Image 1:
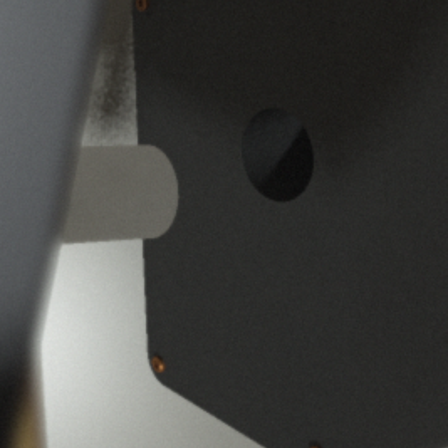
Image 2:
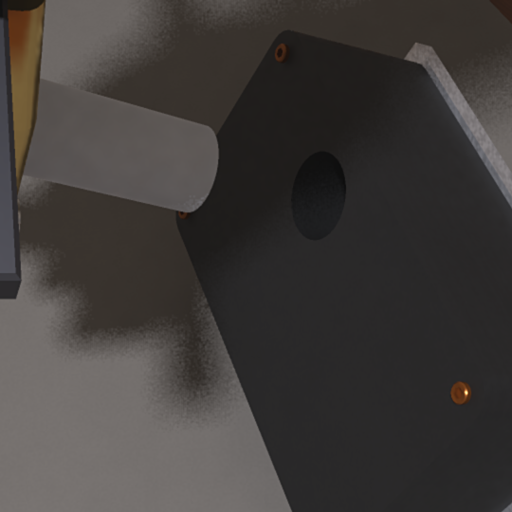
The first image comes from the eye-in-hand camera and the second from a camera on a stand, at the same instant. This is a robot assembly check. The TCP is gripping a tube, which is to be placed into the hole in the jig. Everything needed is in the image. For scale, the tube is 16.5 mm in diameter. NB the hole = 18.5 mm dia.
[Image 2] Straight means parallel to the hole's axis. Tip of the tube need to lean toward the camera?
No

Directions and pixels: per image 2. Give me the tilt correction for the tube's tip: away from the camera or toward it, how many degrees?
Away from the camera, 2.8°

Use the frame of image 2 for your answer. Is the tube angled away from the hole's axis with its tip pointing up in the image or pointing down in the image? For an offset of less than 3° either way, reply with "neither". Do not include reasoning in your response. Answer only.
down

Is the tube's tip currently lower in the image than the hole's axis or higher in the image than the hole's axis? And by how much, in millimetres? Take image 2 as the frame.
higher, 1.8 mm

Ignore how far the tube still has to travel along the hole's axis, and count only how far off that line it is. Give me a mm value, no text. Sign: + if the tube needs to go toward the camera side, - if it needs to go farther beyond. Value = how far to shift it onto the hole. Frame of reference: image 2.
-4.7
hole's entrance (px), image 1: [275, 155]
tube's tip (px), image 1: [146, 191]
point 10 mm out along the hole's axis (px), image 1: [233, 161]
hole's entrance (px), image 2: [317, 195]
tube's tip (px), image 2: [195, 168]
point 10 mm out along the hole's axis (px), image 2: [278, 190]
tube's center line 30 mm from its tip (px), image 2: [42, 129]
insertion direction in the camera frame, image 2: [0.78, 0.03, 0.62]
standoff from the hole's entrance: 32.8 mm
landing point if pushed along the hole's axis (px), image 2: [332, 189]
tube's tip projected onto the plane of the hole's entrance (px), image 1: [293, 169]

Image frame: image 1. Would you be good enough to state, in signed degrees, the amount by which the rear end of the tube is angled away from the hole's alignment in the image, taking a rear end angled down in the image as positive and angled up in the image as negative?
-5.0°
